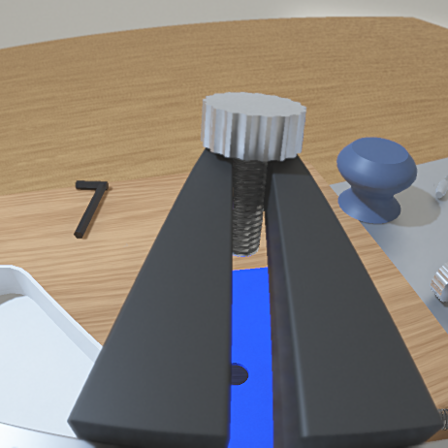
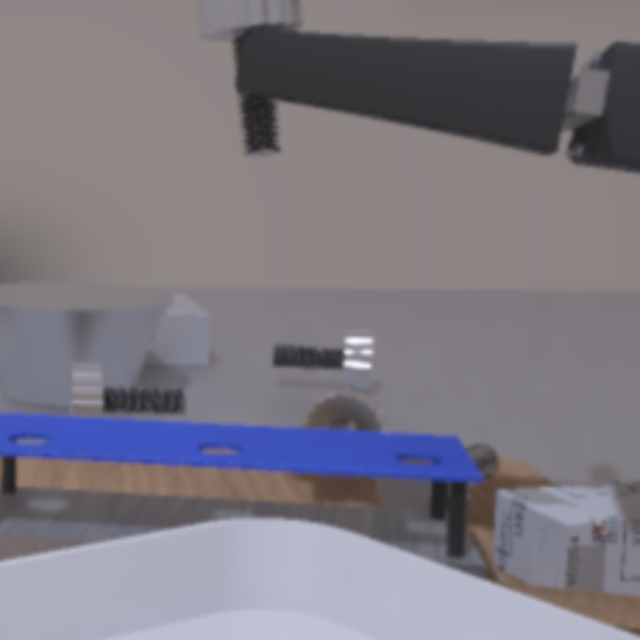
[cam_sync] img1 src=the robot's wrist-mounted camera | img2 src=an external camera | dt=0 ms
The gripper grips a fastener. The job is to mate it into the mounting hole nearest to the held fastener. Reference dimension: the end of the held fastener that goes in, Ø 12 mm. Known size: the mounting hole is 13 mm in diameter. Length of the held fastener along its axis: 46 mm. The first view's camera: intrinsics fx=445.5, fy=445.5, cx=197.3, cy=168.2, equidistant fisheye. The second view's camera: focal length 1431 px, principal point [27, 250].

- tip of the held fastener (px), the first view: [240, 247]
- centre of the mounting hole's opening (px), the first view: [234, 374]
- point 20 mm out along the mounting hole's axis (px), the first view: [236, 348]
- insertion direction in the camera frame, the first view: [0.02, 0.87, 0.49]
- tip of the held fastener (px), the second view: [263, 155]
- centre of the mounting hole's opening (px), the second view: [220, 448]
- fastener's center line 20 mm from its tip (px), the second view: [255, 83]
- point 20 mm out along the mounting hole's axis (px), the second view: [222, 379]
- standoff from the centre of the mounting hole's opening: 84.0 mm
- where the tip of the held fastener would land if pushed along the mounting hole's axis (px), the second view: [252, 451]
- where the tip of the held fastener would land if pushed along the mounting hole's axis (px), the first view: [233, 390]

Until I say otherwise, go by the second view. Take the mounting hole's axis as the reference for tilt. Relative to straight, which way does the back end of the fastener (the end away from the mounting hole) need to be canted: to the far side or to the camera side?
Camera side

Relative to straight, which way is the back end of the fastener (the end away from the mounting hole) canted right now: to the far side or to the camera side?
Far side

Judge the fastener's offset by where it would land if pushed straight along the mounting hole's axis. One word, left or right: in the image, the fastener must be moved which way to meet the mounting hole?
left

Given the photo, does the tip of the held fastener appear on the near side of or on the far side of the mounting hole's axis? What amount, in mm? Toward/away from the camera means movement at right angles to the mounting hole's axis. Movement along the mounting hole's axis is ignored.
2.1 mm to the near side

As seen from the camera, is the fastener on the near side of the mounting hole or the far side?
near

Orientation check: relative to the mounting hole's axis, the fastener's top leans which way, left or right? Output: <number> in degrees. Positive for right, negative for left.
-8

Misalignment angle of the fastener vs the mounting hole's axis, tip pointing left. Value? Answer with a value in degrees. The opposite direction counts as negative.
-8

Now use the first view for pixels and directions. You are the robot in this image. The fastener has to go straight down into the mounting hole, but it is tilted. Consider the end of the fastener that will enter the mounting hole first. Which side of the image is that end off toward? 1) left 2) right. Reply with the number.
1
